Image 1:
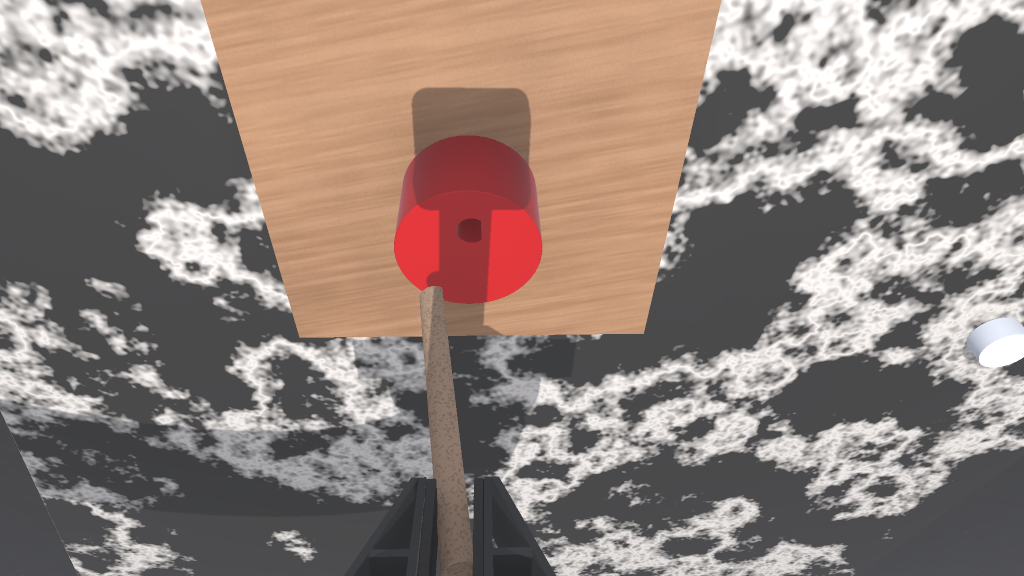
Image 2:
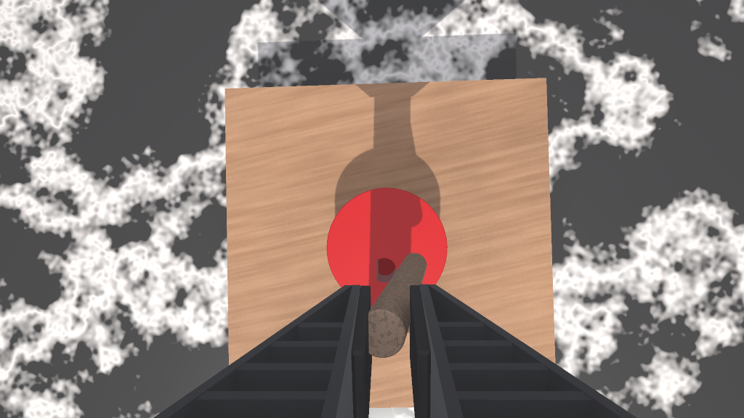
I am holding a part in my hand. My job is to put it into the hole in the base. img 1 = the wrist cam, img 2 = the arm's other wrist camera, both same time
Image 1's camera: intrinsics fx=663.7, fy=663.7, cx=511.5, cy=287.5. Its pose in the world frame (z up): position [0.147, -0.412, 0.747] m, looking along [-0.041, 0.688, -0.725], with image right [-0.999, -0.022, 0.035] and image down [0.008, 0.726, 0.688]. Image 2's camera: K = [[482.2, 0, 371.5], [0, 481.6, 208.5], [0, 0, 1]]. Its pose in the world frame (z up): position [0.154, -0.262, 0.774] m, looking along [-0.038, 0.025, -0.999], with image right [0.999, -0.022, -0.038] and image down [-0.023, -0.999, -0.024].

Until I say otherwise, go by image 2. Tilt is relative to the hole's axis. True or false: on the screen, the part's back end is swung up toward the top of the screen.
False
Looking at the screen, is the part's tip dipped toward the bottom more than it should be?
No
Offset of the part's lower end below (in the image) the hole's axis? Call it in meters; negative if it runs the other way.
-0.0044
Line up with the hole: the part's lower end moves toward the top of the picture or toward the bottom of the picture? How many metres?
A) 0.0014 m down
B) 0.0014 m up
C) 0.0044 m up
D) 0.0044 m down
D
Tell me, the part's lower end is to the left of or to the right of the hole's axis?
Right
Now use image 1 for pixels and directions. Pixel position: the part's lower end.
(434, 296)
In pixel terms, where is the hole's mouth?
(471, 230)
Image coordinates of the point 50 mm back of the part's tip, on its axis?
(448, 436)
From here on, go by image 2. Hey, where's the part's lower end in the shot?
(414, 265)
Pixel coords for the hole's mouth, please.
(384, 270)
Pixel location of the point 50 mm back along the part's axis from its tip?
(399, 295)
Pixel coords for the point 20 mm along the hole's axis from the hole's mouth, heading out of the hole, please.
(383, 276)
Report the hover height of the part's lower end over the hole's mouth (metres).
0.0253 m
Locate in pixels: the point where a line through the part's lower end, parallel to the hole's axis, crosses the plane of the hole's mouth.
(411, 259)
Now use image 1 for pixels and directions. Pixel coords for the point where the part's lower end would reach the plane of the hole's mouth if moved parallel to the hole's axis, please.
(438, 241)
